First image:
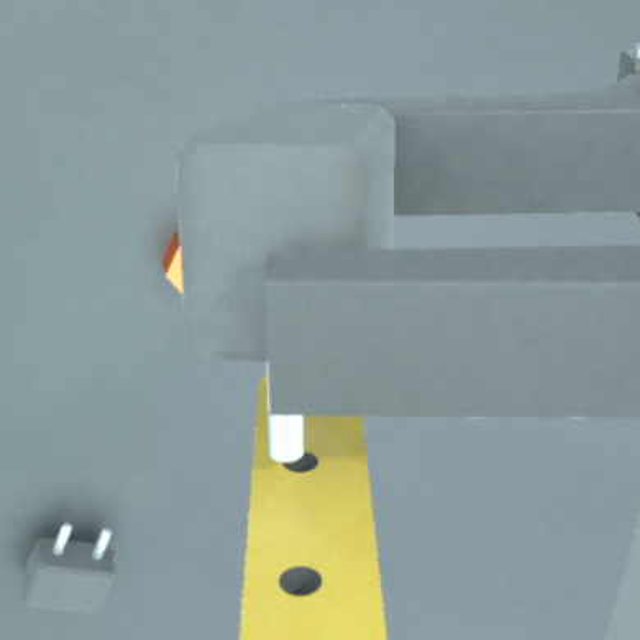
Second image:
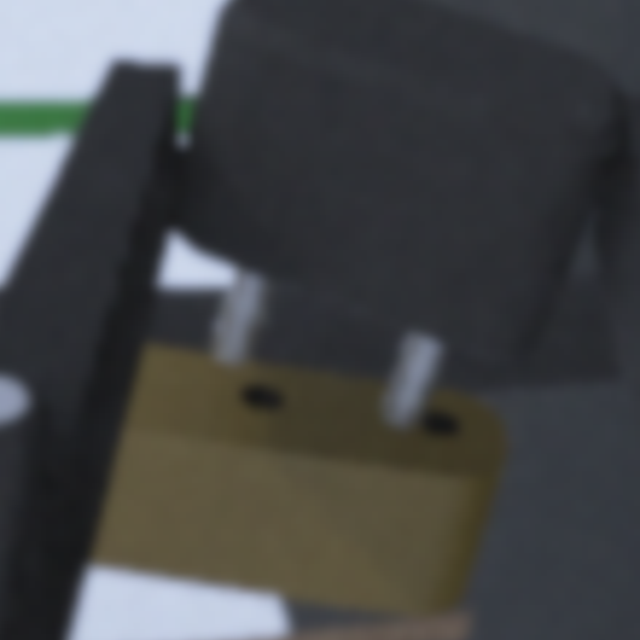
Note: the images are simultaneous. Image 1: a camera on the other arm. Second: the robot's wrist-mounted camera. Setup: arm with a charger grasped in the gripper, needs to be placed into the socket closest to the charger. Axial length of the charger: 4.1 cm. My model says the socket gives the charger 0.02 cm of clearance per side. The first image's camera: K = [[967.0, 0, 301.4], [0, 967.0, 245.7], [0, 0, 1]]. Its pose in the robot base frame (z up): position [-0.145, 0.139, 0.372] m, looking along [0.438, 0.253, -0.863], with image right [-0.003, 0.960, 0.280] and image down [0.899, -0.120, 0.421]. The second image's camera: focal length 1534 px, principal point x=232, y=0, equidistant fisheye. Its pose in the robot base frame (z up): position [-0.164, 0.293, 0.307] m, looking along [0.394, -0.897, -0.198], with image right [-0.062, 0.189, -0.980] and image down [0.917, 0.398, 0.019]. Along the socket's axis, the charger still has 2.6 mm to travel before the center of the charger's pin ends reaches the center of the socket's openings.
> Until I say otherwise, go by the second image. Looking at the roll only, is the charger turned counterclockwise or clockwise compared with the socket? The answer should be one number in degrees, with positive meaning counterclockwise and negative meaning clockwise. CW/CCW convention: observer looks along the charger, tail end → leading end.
-11

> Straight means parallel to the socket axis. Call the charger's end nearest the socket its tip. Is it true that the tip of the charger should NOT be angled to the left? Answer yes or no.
yes

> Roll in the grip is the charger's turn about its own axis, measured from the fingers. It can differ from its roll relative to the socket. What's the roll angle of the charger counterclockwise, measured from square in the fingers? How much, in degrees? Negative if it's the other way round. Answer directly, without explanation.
-11

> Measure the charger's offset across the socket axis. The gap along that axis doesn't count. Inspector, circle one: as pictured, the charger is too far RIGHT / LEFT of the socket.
Left

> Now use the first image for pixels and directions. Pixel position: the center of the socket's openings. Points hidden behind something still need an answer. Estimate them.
x=300, y=422

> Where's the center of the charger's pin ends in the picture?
x=300, y=423

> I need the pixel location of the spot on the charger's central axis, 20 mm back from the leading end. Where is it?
x=298, y=284

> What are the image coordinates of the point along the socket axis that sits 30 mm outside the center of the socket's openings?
x=296, y=224

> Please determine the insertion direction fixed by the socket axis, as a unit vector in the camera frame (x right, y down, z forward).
[0.02, 0.93, 0.38]

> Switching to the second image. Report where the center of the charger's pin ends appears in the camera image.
x=315, y=386

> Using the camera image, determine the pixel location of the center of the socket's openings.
x=350, y=410

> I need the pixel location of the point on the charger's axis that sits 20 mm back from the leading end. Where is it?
x=369, y=230

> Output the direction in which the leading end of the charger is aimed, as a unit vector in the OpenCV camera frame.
[-0.24, 0.89, 0.38]

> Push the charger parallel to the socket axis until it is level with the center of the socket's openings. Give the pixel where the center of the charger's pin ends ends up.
x=311, y=405

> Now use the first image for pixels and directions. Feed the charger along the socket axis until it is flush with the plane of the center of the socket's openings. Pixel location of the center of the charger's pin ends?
x=301, y=439

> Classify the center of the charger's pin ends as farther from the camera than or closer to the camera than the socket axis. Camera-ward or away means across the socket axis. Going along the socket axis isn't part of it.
closer
